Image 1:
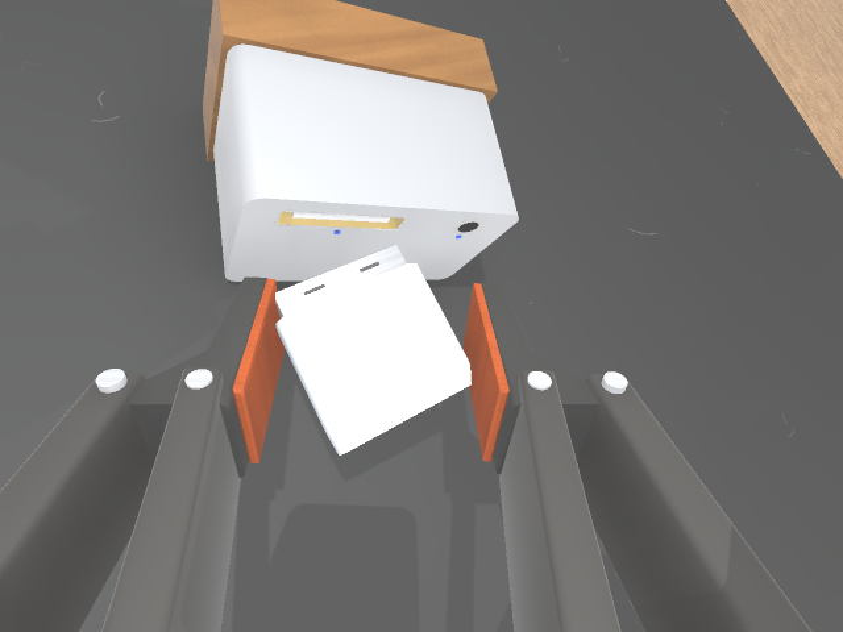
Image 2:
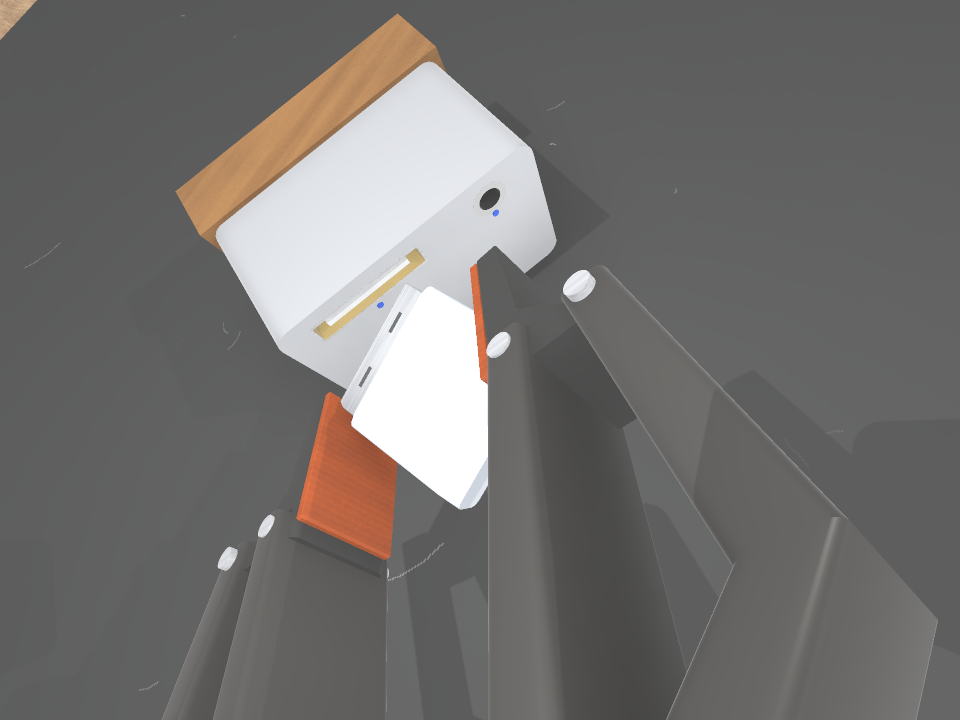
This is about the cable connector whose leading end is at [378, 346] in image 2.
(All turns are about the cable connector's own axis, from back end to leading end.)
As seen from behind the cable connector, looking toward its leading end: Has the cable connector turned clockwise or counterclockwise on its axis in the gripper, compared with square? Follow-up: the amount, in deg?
10° clockwise
